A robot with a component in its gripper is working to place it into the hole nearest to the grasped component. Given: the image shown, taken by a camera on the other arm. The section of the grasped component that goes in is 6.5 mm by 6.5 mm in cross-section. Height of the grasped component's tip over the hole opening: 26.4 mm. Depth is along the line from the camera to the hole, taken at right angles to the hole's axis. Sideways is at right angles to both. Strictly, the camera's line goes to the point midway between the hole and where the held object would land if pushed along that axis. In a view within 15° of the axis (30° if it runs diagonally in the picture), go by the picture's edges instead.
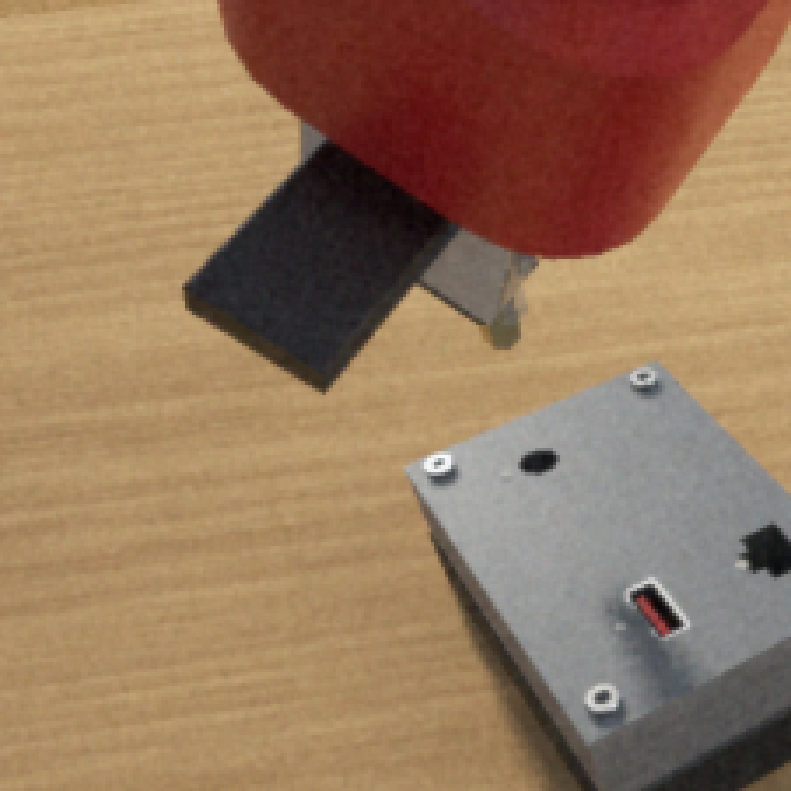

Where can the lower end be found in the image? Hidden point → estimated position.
x=503, y=335
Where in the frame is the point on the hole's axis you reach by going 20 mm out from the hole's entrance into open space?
x=511, y=374
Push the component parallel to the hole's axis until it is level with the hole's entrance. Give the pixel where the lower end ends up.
x=539, y=453
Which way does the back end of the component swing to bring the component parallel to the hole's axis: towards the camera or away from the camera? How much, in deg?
Hard to tell from this view: somewhere between 6.0 degrees away and 36.0 degrees away. I'd look again from closer, or from another side.
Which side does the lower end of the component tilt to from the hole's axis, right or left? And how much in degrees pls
Hard to tell from this view: somewhere between 7.0 degrees left and 23.0 degrees right. I'd look again from closer, or from another side.
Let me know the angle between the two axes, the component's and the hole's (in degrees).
19.4
